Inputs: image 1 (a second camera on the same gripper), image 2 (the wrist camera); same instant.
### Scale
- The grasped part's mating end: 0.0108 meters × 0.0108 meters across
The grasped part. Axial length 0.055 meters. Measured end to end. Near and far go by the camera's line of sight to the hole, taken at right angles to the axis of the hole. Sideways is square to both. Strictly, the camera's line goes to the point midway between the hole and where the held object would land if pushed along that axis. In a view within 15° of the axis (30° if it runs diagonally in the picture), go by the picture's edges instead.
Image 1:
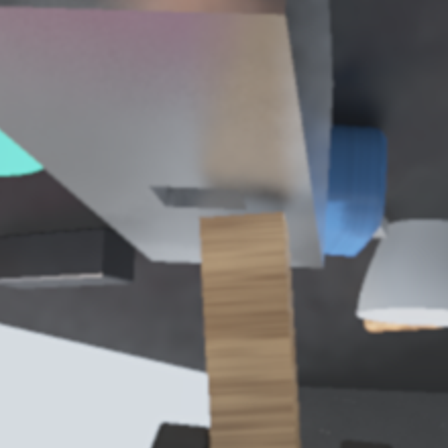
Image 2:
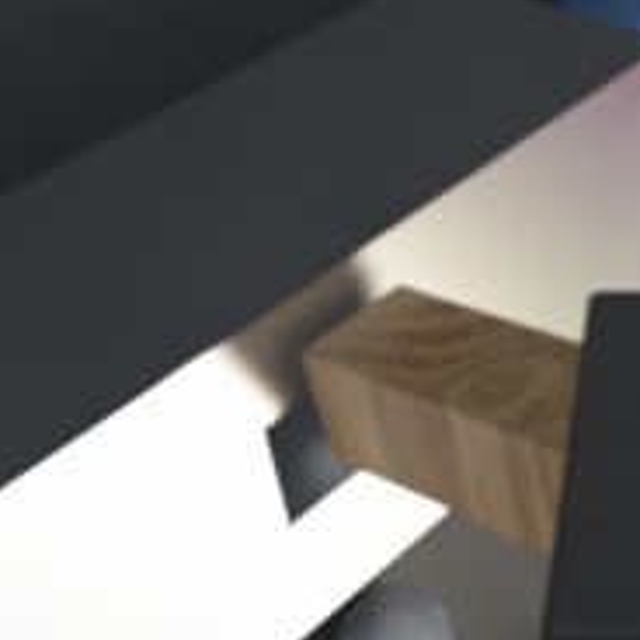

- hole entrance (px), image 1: (199, 198)
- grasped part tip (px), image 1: (245, 223)
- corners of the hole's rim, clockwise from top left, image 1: (148, 185), (237, 189), (247, 210), (165, 206)
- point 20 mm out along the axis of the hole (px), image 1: (191, 352)
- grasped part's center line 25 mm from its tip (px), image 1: (255, 411)
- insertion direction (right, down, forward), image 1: [0.05, -1.00, 0.02]
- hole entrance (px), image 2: (326, 441)
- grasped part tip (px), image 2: (367, 371)
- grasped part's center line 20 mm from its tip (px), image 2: (548, 440)
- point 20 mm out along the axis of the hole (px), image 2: (505, 536)
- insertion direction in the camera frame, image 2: [-0.81, -0.28, 0.51]
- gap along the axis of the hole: 2 mm
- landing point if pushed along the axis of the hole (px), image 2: (349, 362)
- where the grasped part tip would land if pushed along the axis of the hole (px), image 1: (246, 207)
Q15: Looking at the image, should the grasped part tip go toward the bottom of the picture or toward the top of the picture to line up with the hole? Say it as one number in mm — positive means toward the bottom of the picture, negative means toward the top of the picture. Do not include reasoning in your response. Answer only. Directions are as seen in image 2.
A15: 7
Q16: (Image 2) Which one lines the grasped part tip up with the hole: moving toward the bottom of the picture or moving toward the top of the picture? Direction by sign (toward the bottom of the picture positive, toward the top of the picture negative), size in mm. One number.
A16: 7
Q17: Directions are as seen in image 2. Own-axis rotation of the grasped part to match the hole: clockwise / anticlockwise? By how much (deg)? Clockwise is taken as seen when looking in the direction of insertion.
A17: 0°
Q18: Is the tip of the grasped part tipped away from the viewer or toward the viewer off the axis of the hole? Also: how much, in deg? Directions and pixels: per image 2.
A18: away, 5°
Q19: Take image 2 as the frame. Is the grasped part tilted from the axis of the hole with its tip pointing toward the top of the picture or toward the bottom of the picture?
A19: down
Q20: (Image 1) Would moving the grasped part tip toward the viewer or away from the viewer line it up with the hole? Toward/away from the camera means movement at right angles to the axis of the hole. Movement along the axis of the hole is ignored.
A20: toward
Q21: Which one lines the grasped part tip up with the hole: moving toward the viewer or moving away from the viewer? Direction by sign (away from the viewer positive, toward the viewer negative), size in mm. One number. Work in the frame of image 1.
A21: -3
